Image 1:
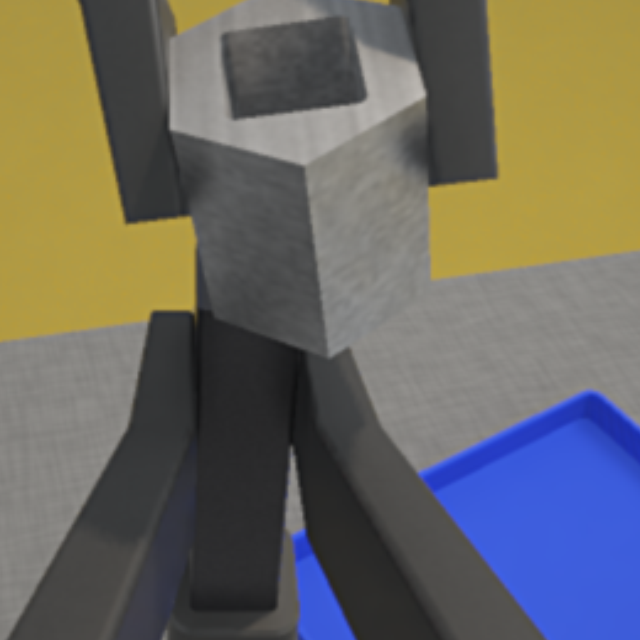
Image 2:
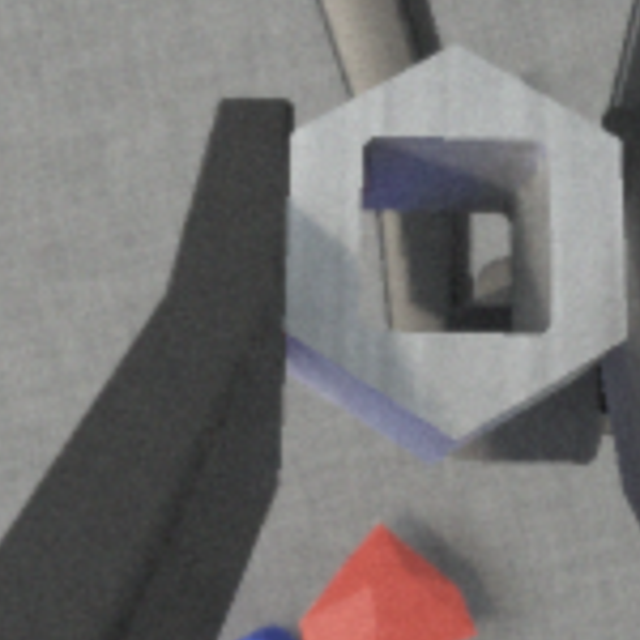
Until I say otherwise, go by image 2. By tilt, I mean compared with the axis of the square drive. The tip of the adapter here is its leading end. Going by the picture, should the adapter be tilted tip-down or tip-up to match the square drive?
tip-up
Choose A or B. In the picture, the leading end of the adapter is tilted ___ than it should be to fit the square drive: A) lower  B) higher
A
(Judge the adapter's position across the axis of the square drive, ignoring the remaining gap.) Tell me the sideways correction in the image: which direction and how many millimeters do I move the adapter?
Right, 6.6 mm
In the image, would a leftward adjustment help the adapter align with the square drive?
No
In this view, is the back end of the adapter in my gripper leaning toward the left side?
No
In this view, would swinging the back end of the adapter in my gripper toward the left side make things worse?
No
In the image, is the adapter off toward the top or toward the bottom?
Top
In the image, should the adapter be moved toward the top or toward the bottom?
Bottom
